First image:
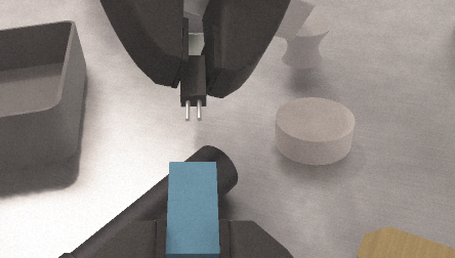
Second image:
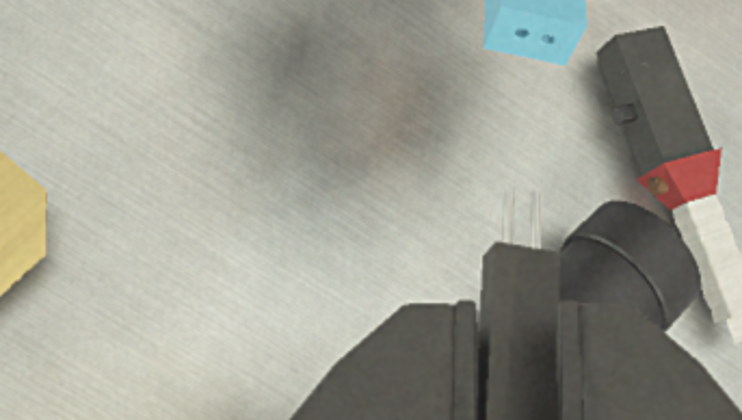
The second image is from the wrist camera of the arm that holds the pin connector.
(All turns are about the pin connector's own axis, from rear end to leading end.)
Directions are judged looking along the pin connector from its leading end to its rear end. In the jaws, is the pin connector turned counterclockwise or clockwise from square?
Counterclockwise
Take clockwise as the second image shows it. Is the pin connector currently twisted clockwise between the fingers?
Yes
